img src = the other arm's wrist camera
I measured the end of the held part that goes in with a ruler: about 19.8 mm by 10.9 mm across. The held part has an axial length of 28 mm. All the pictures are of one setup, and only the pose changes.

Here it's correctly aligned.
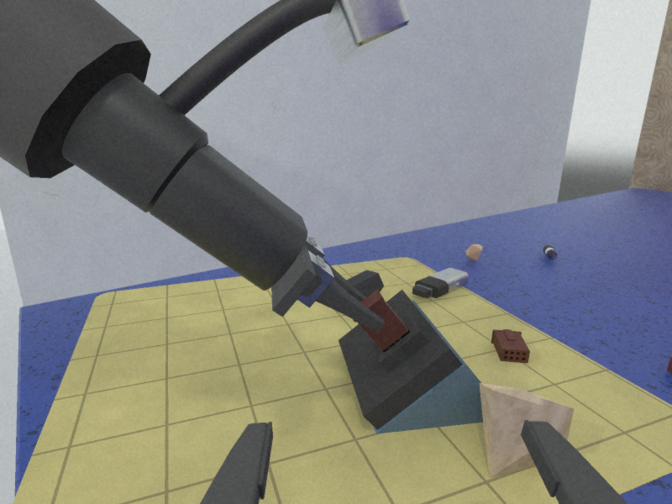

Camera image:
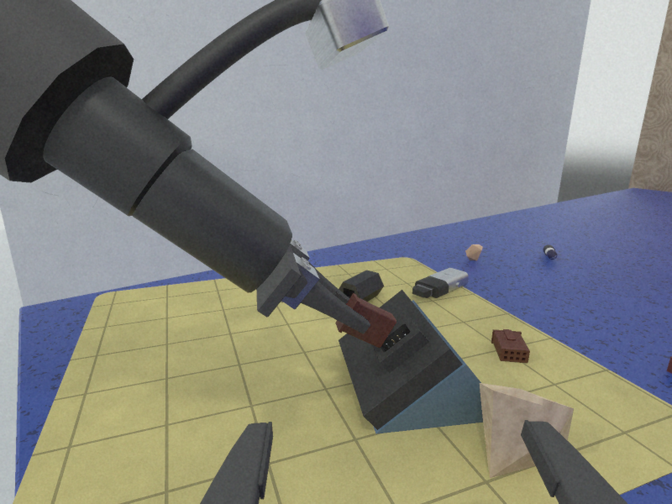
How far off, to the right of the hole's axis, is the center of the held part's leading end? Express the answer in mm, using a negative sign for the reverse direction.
-1.0

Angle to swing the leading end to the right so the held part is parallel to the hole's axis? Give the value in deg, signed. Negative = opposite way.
-21

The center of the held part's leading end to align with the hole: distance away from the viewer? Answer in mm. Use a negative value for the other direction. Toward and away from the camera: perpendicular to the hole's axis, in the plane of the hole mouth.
-1.9
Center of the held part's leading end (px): (386, 330)
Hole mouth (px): (394, 337)
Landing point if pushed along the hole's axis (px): (391, 337)
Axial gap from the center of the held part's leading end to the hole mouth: 6.1 mm

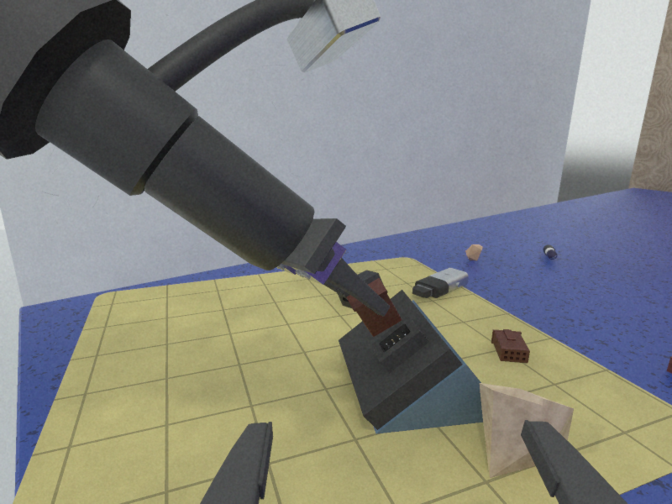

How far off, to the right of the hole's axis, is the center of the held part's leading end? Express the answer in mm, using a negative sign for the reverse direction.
1.4

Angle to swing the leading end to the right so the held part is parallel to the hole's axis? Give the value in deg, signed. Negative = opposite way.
6

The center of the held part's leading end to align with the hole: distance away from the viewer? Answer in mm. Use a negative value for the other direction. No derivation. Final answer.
-1.5

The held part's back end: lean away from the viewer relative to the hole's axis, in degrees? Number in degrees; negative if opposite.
-19
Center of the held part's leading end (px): (384, 322)
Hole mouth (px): (394, 337)
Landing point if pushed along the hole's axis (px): (395, 335)
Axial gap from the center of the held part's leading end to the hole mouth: 11.4 mm

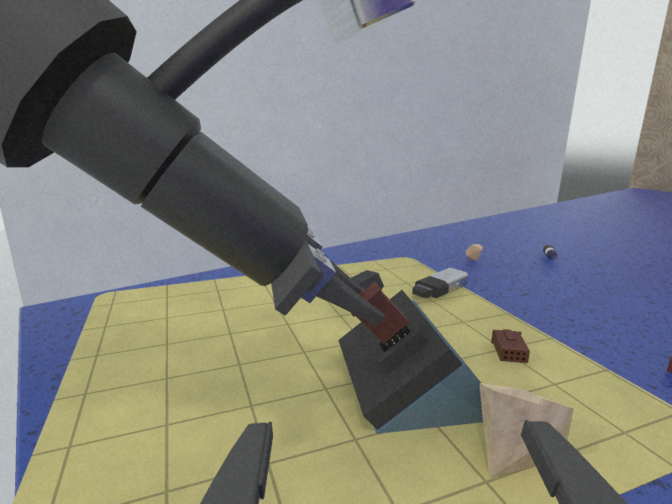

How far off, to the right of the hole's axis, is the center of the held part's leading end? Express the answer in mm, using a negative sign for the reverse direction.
3.2

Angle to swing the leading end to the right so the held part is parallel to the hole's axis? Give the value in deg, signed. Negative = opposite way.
-3

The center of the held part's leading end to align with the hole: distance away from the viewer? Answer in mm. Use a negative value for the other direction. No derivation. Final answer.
3.0

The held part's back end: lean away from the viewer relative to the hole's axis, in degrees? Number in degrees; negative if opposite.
-1
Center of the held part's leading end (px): (393, 328)
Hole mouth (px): (394, 337)
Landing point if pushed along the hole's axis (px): (400, 336)
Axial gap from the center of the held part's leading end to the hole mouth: 6.9 mm

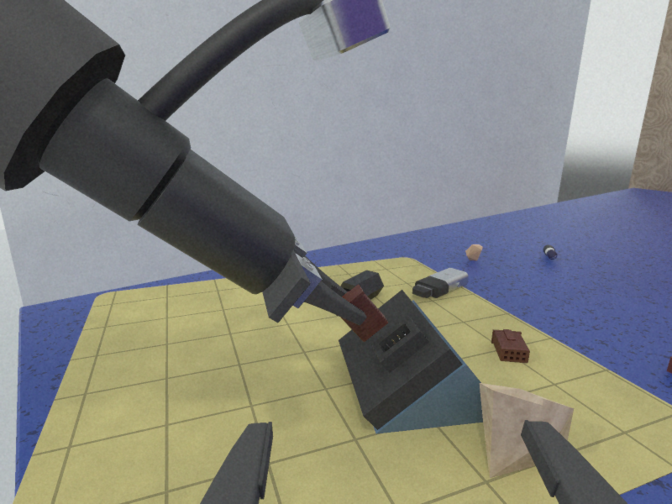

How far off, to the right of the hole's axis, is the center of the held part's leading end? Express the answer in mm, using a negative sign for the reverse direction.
-5.7

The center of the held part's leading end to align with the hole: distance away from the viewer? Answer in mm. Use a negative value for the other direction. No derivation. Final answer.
-15.5

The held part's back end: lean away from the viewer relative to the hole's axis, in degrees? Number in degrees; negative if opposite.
-2
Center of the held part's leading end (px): (374, 328)
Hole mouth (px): (394, 337)
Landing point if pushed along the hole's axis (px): (378, 333)
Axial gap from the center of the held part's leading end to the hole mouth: 4.8 mm

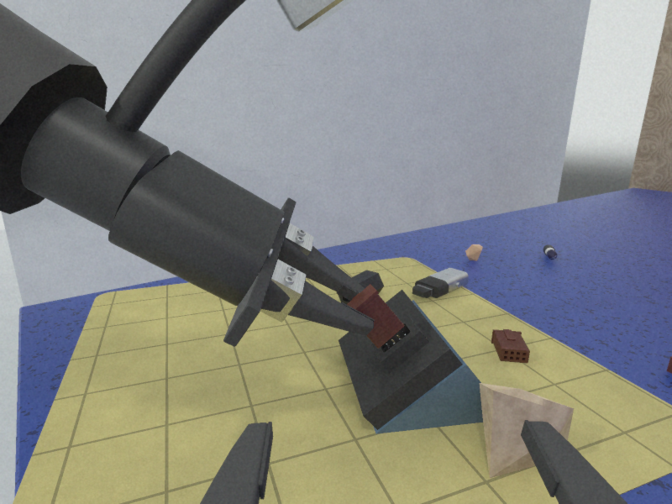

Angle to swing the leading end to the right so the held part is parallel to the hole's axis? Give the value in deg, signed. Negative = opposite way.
0

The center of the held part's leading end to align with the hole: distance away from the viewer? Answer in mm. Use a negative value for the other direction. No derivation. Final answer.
8.8

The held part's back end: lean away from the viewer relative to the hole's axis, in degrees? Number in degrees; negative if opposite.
0
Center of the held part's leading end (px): (388, 333)
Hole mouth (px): (394, 337)
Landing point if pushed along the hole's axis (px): (398, 345)
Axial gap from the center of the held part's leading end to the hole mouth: 10.4 mm

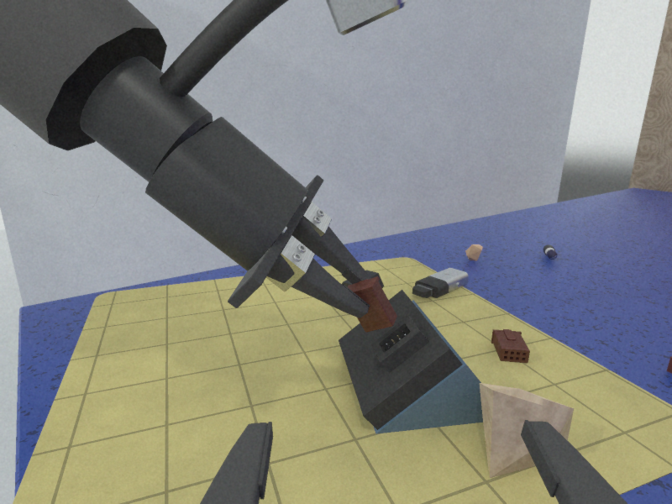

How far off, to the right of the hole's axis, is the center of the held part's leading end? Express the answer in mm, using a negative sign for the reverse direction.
-0.6

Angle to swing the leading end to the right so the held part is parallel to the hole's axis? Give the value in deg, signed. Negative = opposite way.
11

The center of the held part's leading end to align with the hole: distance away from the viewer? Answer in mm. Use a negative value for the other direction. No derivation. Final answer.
-6.7

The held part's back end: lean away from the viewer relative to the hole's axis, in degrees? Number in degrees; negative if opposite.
4
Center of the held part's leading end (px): (381, 324)
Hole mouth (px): (394, 337)
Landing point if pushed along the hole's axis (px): (389, 333)
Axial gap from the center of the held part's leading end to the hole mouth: 8.9 mm

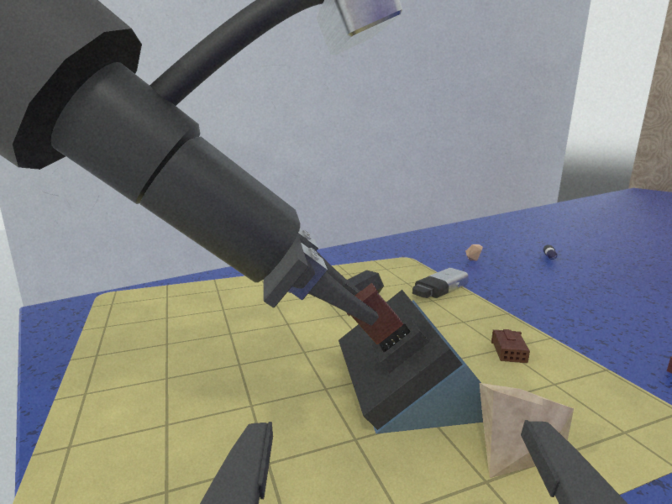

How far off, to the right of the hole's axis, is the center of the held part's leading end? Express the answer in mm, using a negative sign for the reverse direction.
-0.1

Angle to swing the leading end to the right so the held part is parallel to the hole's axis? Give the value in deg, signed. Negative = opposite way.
0

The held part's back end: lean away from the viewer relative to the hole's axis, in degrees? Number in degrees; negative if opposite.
0
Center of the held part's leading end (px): (387, 330)
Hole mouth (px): (394, 337)
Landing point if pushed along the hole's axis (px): (394, 337)
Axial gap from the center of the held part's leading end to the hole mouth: 6.6 mm
